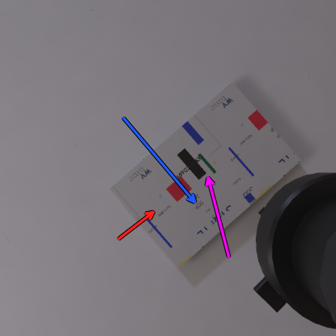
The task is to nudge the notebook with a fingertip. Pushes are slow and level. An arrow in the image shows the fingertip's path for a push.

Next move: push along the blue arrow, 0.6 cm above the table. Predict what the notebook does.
It slides, and turns counterclockwise by about 35° (seen from above).
